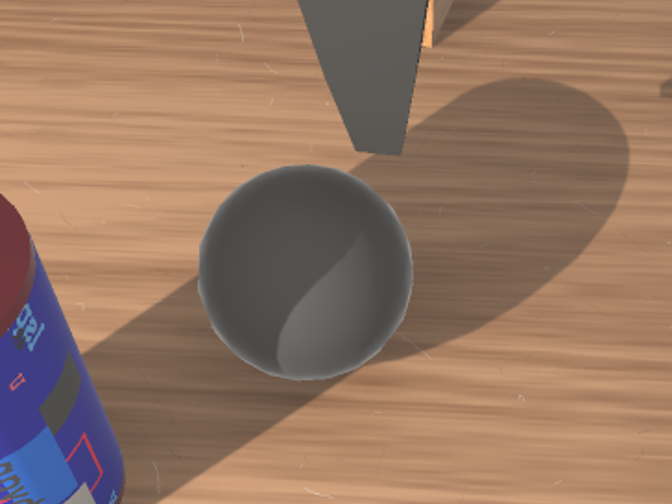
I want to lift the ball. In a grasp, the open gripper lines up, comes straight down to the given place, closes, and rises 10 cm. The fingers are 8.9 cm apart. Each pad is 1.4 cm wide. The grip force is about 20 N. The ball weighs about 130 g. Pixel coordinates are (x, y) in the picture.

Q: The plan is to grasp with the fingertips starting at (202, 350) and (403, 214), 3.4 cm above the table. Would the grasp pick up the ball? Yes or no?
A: Yes
